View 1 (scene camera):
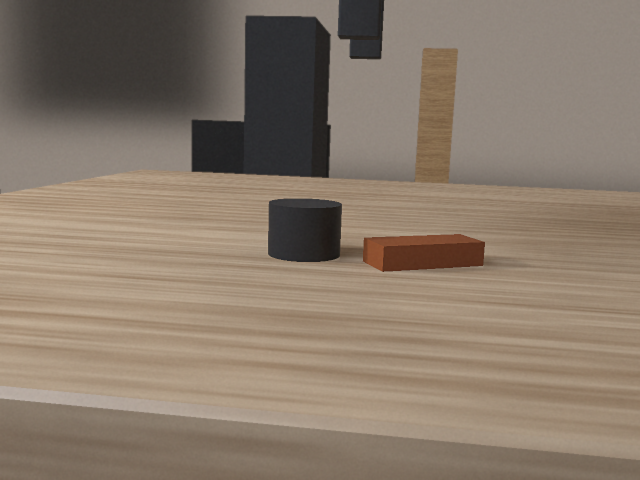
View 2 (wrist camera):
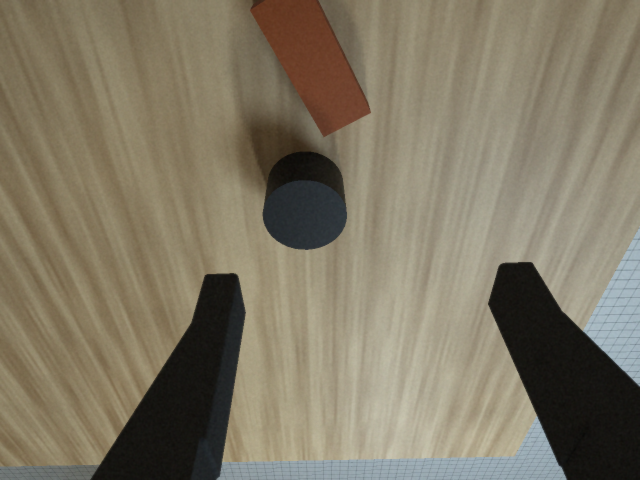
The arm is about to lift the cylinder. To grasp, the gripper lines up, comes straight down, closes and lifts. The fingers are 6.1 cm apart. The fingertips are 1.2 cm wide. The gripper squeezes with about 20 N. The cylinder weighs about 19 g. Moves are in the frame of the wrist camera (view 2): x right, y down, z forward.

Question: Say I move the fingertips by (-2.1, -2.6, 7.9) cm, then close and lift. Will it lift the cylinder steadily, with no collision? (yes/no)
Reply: yes

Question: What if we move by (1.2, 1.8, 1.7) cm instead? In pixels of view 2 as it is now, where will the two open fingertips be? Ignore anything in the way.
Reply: (293, 349) and (509, 342)

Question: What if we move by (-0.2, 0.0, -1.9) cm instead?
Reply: (216, 305) and (522, 294)
